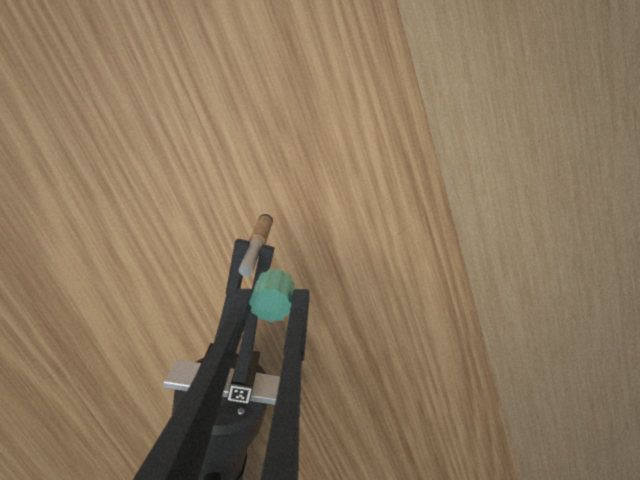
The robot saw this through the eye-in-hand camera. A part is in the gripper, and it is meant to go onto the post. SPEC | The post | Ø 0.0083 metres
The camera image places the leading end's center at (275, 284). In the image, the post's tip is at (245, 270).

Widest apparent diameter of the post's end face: 14 px
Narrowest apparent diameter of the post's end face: 11 px
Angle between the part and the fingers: 3.3°
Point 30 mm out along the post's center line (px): (232, 305)
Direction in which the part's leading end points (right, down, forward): [0.01, -0.45, 0.89]
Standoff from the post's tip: 0.35 cm
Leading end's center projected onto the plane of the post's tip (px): (276, 281)
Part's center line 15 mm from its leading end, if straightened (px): (272, 301)
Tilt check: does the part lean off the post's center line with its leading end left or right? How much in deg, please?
Right, 1.3°
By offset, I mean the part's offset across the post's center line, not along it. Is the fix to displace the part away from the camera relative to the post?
No
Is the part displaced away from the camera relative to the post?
Yes
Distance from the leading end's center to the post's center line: 1.91 cm
